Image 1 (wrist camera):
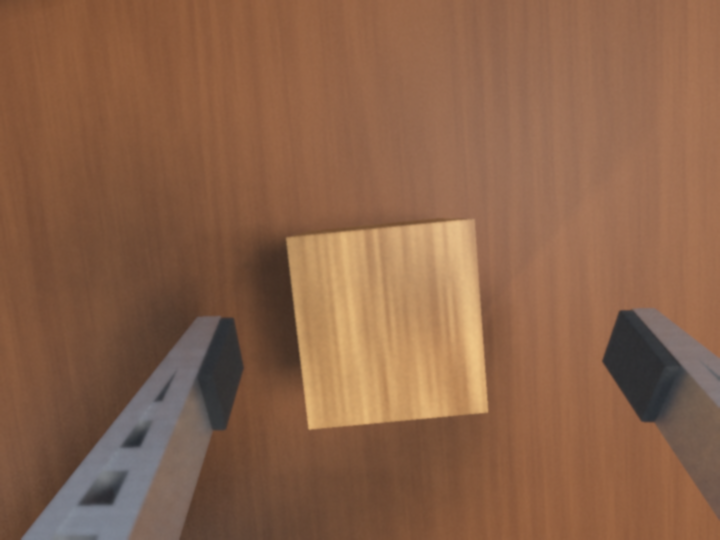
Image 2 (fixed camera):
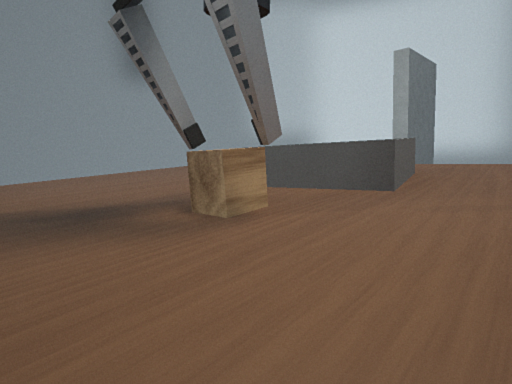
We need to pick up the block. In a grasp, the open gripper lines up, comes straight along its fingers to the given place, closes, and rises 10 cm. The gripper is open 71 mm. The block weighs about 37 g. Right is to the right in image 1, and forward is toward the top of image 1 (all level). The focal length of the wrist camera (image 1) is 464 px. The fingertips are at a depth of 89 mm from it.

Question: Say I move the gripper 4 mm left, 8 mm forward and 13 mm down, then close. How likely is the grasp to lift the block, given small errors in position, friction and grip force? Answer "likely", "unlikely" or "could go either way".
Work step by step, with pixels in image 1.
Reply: Open fingertips: (235, 290) and (559, 284)
Their height above the table: 33 mm
Way in: clear.
The fingers overlap it by 13 mm from their tips.
Width at the pads: 37 mm
Once gripped, the pads press on it head-on.
Weight: about 37 g
Center of mass: (383, 306)
The pads can hold that.
Answer: likely

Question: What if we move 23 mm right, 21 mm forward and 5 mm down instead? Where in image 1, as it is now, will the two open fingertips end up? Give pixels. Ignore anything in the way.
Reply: (358, 230) and (718, 223)
